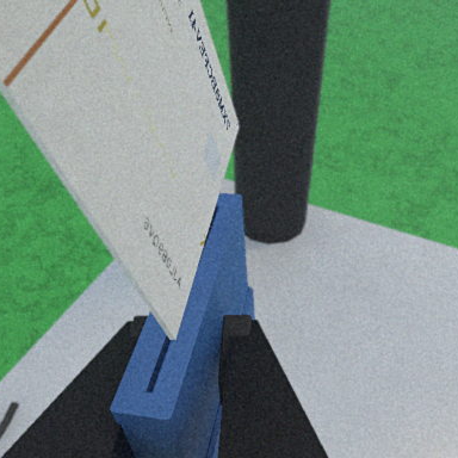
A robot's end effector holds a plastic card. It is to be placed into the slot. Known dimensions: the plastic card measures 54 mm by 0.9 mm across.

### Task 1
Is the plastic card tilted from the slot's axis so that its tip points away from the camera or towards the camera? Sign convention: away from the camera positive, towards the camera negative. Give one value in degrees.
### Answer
1
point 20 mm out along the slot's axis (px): (173, 211)
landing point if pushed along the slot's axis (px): (221, 293)
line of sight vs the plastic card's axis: 51 deg
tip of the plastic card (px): (211, 215)

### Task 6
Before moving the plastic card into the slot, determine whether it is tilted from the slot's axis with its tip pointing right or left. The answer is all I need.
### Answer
right
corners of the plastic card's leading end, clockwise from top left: (234, 131), (238, 130), (178, 333), (173, 333)
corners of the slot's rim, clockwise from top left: (212, 207), (217, 208), (153, 386), (147, 385)

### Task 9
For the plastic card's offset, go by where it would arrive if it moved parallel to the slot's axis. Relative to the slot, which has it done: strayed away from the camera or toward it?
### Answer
toward

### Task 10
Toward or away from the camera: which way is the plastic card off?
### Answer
Toward the camera
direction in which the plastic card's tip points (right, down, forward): [0.23, 0.62, 0.75]
